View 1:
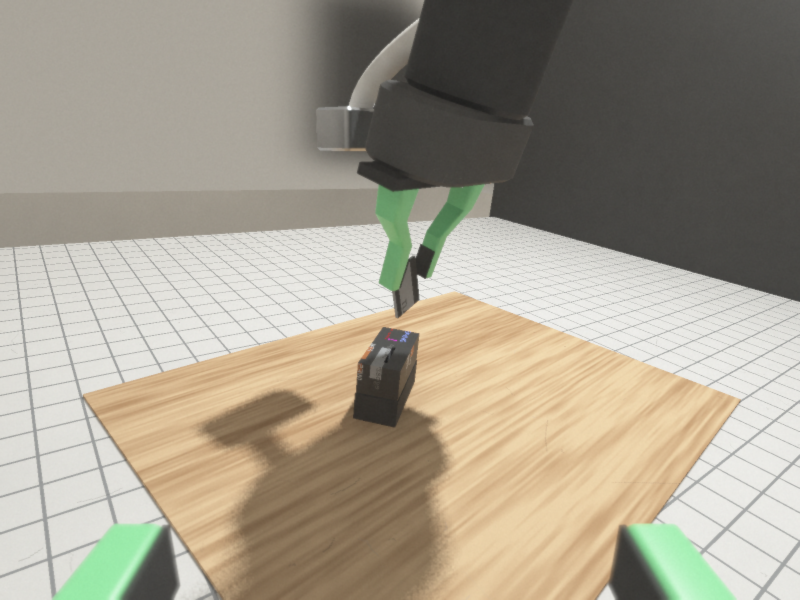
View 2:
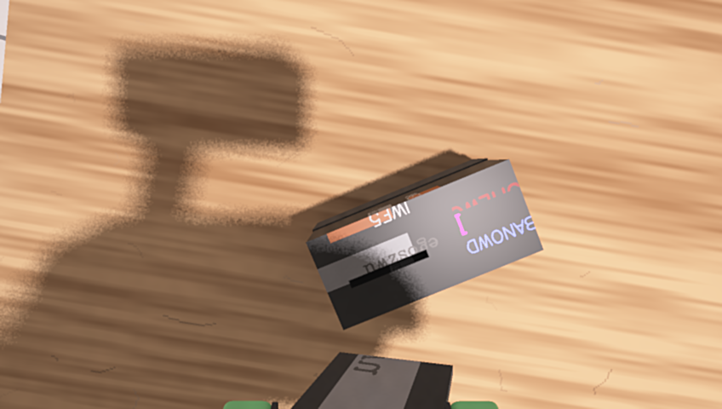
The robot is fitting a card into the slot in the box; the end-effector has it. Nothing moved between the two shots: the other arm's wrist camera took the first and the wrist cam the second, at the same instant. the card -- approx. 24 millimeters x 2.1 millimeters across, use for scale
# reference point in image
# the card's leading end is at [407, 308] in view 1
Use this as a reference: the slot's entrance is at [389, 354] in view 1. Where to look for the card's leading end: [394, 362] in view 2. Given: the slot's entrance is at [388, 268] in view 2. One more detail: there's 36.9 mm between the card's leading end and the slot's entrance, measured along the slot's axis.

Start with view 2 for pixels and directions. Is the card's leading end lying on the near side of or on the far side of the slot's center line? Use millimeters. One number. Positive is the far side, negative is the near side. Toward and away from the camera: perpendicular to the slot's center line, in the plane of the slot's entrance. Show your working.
View 2: leading end at [394, 362], slot at [388, 268]
View 1: leading end at [407, 308], slot at [389, 354]
Let g be the gap along the axis, d the offset away from view 2's camera, and s the offset to the right in view 2
s ≈ -3.3 mm
In view 2 it looks 19.0 mm out along the axis: 0.24 g + 0.97 d + 0.05 s = 19.0
In view 1 it looks 29.8 mm out along the axis: 0.89 g - 0.17 d + 0.41 s = 29.8
Solving: g = 37.0 mm, d = 10.6 mm
=> 10.6

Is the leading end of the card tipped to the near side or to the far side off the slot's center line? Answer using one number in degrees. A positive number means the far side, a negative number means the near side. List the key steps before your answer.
Leading end at [394, 362]
10 mm back along its center line: [383, 383]
If it were straight, that would be at [398, 387]
The difference has a component of 4.9 px to the near side
At about 5.15 px/mm, that's 4.9 / 5.15 = 1.0 mm
Its tail end leans asin(1.0 / 10) = 6° that way, so its leading end points to the far side
=> 6

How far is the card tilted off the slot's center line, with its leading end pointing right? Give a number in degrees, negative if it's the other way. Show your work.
Leading end at [394, 362]
10 mm back along its center line: [383, 383]
If it were straight, that would be at [398, 387]
The difference has a component of 13.9 px left
At about 5.36 px/mm, that's 13.9 / 5.36 = 2.6 mm
Its tail end leans asin(2.6 / 10) = 15° that way, so its leading end points right
=> 15

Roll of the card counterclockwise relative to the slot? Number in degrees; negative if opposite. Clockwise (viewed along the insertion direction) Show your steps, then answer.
Across its leading end, its midline runs from [339, 356] to [452, 369]
Matched to the slot, that would run from [343, 377] to [448, 347]
So it's rolled about 22° clockwise
=> -22

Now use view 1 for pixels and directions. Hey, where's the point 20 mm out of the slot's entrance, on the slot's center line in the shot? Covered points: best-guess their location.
[392, 327]

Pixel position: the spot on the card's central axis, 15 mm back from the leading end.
[405, 288]

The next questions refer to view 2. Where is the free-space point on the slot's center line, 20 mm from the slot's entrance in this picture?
[393, 288]

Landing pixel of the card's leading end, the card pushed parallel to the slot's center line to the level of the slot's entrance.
[384, 306]

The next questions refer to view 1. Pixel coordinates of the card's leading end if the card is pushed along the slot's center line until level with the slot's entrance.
[402, 361]

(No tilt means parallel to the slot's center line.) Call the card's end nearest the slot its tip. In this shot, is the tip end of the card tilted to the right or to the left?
It's tilted to the right.

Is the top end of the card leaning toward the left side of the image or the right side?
Left side

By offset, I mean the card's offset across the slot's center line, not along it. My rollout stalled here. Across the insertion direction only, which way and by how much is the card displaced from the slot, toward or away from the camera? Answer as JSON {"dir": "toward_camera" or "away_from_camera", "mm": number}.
{"dir": "toward_camera", "mm": 7.0}

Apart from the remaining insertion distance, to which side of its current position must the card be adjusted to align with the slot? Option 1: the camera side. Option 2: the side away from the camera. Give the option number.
2

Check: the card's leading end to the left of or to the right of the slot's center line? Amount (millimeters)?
8.7 mm right
